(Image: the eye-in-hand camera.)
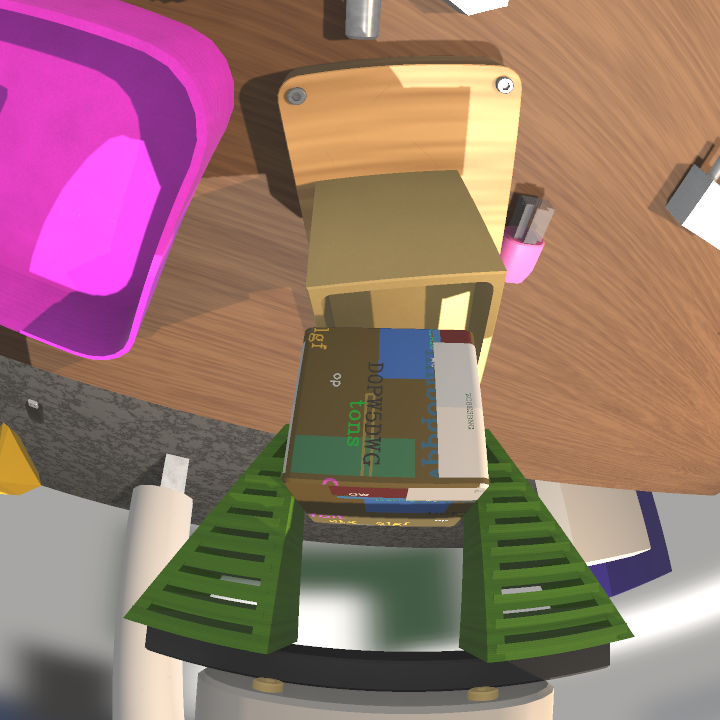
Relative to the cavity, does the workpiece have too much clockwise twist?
Yes.

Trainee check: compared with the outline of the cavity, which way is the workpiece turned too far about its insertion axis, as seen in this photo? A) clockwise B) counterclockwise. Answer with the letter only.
A

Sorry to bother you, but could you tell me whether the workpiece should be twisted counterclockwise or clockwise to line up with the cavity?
Counterclockwise

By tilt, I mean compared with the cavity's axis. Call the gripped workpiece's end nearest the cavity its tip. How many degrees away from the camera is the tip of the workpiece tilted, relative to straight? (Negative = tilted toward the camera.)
-2°

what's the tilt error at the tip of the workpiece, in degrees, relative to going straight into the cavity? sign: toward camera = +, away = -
+2°

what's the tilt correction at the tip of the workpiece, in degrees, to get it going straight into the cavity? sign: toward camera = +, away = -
-2°

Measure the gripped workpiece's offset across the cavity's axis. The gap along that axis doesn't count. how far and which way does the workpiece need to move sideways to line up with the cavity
6 mm right

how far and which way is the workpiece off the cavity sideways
6 mm left

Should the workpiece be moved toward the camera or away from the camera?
toward the camera

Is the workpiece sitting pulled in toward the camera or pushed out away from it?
Pushed out away from the camera, 4 mm.

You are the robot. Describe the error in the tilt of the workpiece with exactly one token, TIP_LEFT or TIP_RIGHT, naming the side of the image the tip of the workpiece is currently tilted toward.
TIP_RIGHT

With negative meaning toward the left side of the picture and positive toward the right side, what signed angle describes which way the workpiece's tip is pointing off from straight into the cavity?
+6°

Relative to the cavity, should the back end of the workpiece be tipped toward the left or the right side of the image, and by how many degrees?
Toward the right side, 6 degrees
